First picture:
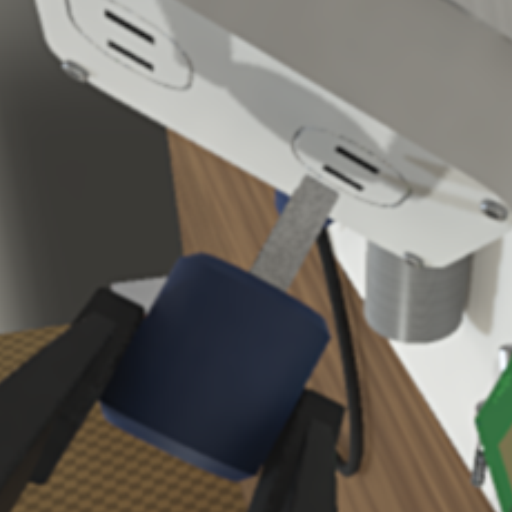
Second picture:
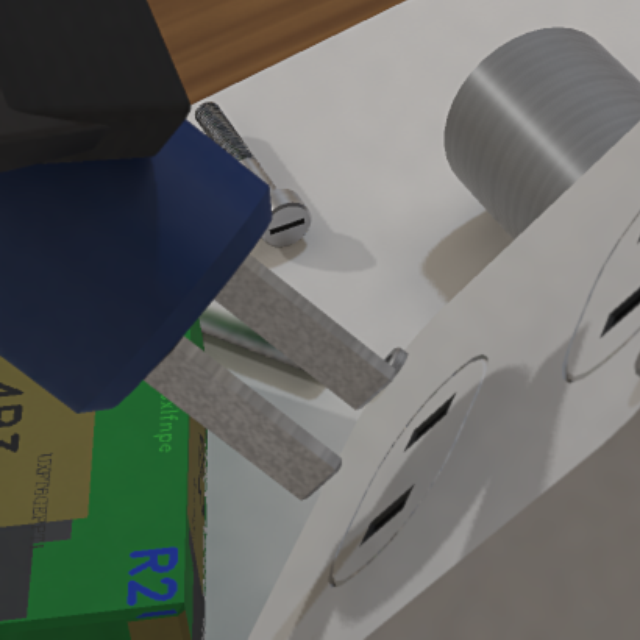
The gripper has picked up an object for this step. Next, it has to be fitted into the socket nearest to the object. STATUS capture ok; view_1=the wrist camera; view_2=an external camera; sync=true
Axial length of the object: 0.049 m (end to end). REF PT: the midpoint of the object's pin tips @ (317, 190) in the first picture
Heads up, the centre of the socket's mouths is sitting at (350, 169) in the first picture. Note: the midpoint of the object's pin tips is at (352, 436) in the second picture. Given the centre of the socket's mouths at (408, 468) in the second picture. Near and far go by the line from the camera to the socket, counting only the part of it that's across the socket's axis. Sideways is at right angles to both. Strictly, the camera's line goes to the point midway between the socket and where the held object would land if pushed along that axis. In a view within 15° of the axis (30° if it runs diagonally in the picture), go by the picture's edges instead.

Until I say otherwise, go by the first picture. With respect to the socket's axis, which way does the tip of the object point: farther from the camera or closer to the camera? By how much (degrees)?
3° closer
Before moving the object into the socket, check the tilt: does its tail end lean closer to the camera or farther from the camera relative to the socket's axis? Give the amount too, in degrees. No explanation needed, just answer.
3° farther
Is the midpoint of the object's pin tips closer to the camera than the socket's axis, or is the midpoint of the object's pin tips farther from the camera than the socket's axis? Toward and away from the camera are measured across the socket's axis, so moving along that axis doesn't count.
Closer
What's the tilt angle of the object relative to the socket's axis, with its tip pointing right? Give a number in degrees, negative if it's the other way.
+1
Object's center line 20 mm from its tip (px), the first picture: (259, 294)
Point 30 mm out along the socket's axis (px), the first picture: (269, 321)
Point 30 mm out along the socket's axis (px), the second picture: (149, 288)
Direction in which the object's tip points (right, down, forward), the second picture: [0.74, 0.63, 0.21]
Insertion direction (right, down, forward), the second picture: [0.77, 0.59, 0.25]
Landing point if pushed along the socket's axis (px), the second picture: (414, 479)
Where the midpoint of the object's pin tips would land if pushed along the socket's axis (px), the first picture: (337, 154)
